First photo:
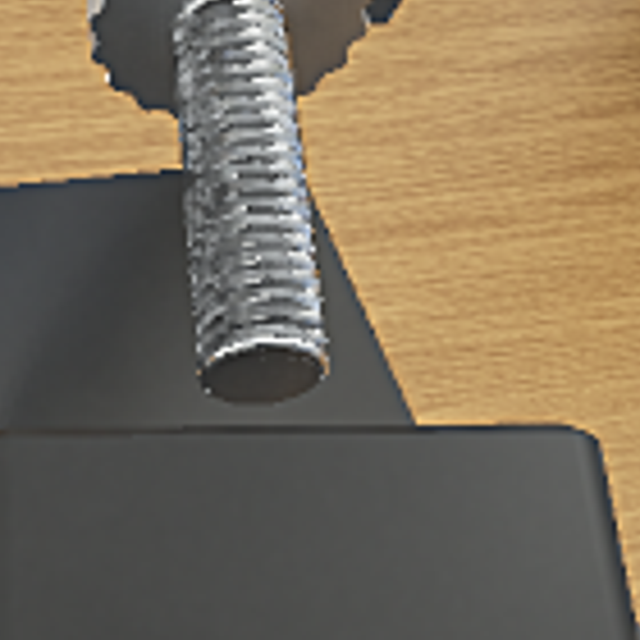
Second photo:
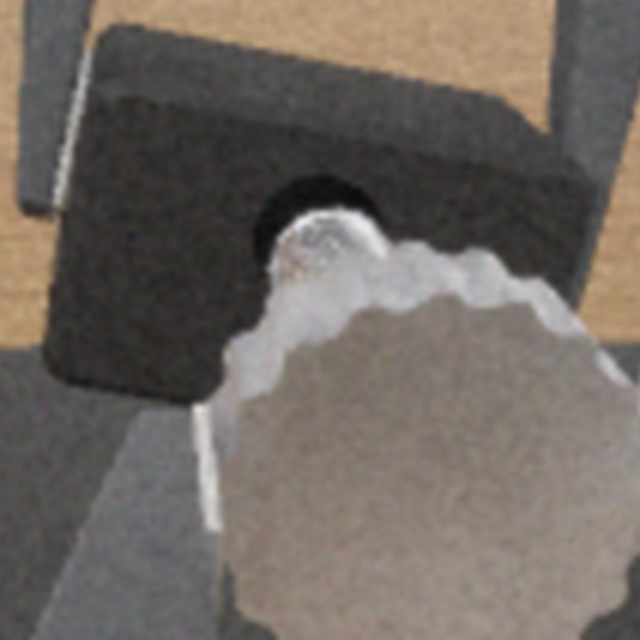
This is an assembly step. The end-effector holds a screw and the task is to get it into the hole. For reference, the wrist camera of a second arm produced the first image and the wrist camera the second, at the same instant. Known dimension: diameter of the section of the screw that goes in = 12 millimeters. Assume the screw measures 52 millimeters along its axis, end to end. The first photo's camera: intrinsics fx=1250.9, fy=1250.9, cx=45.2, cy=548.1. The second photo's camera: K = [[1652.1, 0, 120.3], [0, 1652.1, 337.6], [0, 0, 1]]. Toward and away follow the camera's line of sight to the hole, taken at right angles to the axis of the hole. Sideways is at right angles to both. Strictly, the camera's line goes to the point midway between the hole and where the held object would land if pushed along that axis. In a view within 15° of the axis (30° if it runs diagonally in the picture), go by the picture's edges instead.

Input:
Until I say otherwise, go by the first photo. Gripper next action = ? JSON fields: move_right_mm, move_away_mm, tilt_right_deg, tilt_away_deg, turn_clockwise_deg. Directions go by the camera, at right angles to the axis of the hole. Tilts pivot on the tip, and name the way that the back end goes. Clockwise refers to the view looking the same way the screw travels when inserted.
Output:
{"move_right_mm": -0.1, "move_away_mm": 0.1, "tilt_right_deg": 0, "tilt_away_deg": 0, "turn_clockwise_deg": 0}
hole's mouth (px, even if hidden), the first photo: (272, 480)
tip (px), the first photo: (263, 377)
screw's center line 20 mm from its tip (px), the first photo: (245, 193)
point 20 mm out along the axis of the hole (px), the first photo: (254, 284)
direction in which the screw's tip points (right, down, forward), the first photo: [0.03, 0.93, -0.36]
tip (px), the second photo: (331, 268)
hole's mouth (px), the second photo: (318, 240)
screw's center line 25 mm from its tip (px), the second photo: (372, 361)
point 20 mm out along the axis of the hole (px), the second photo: (345, 303)
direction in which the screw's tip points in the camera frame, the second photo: [-0.01, -0.33, 0.94]
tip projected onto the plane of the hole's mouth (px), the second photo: (318, 238)
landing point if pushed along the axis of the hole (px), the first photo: (273, 479)
